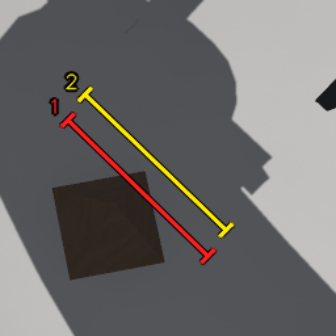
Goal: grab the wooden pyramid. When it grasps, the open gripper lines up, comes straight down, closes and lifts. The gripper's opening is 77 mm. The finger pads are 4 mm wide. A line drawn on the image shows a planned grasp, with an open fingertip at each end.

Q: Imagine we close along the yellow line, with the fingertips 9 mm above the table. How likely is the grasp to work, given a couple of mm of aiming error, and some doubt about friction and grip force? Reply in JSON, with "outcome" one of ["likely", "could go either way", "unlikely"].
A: {"outcome": "unlikely"}
